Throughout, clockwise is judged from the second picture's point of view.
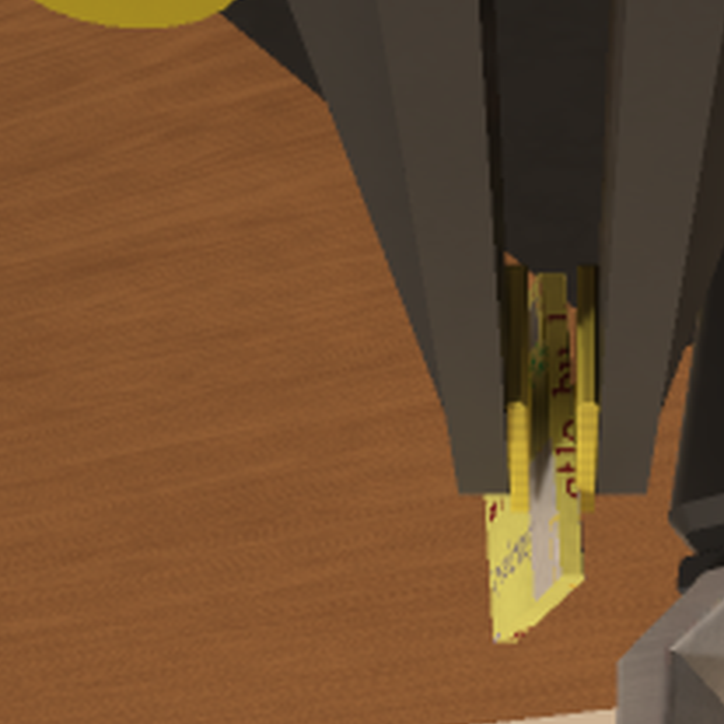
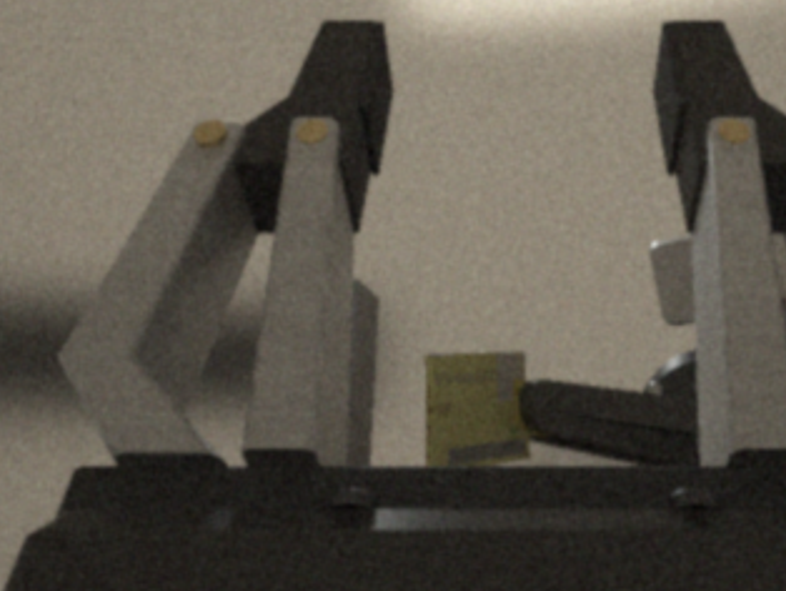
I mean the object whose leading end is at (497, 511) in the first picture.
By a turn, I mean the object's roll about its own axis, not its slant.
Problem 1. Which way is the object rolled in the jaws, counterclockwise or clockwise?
Clockwise
